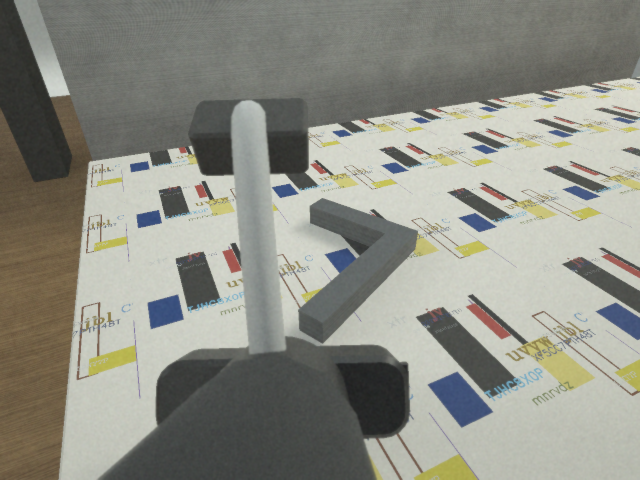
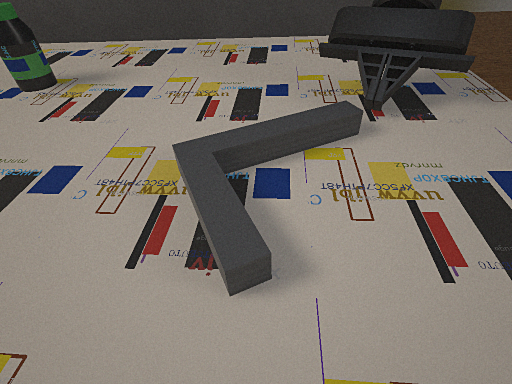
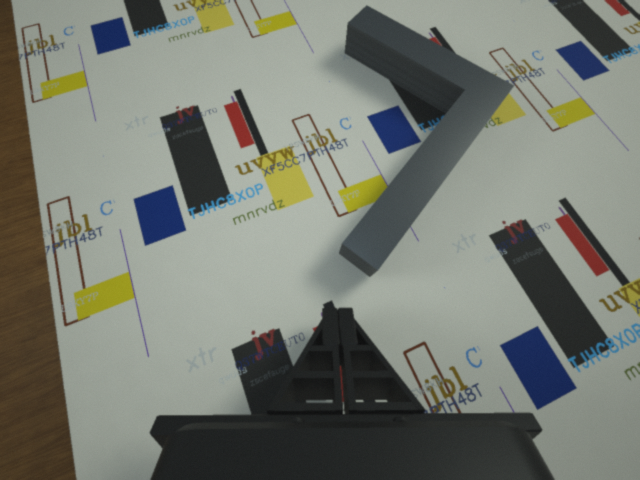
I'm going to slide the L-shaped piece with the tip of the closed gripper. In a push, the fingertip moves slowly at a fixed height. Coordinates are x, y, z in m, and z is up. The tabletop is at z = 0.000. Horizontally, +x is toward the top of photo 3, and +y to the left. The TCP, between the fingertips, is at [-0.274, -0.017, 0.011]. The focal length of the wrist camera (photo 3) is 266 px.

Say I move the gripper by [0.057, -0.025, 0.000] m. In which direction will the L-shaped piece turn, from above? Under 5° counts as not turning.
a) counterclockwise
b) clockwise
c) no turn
c
